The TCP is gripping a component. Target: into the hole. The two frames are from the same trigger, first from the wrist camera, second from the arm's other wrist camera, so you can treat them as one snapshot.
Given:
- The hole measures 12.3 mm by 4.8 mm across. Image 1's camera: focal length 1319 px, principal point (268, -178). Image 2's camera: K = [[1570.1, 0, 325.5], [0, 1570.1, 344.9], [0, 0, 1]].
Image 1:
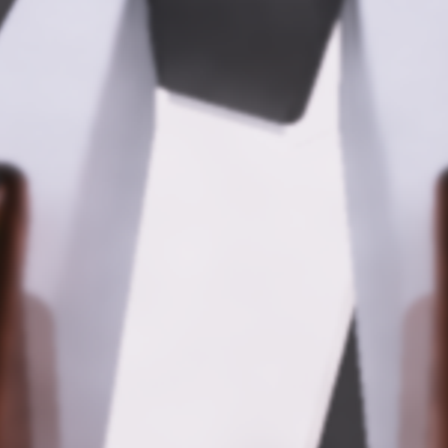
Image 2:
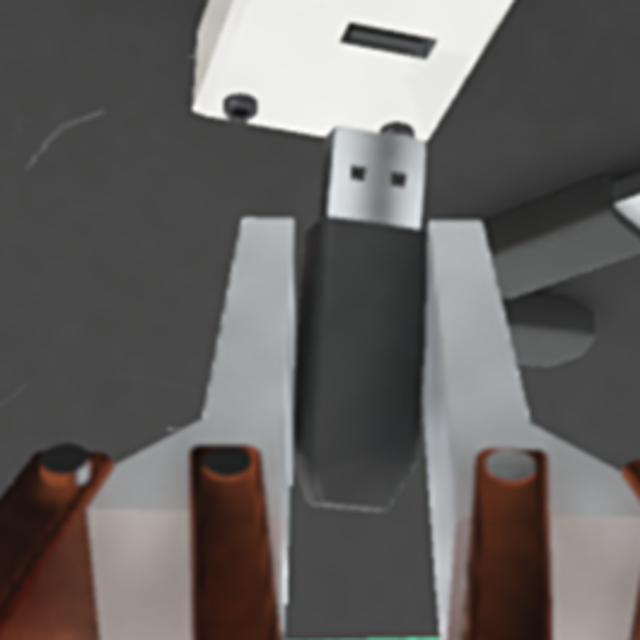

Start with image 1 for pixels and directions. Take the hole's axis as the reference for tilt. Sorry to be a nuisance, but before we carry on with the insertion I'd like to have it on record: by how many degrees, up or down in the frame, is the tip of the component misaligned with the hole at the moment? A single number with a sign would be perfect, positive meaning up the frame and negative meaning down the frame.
-17°

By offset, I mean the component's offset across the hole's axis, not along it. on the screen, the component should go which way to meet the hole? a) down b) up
b

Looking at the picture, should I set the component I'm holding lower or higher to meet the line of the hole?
higher

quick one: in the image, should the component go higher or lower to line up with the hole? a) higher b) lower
a

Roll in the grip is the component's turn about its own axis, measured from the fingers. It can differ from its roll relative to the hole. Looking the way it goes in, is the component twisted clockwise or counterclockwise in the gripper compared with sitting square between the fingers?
It's twisted clockwise in the gripper.

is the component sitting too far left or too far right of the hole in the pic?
too far right

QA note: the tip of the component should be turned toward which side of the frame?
Right

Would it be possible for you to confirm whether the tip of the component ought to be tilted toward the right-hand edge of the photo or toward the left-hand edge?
It ought to be tilted toward the right-hand edge.
